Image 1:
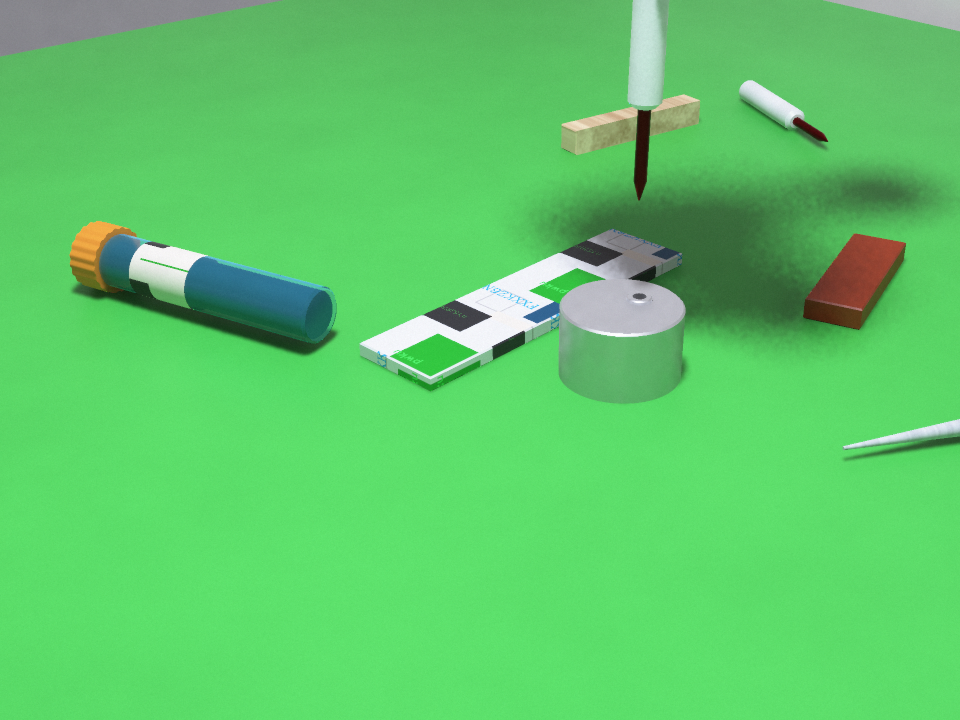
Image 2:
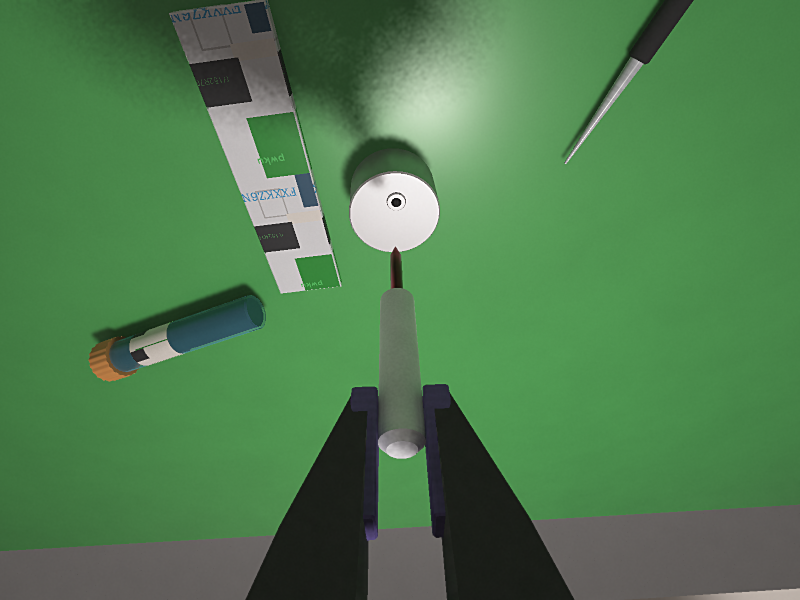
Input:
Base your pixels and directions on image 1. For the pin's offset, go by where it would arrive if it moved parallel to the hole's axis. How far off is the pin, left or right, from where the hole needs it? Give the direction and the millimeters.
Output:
1.8 mm left
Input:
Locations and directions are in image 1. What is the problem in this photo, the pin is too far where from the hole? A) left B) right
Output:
A
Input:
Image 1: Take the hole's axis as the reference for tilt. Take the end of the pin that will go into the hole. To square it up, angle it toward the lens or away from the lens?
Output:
Away from the lens
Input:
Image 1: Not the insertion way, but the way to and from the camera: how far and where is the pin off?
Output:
1.0 mm too far from the camera
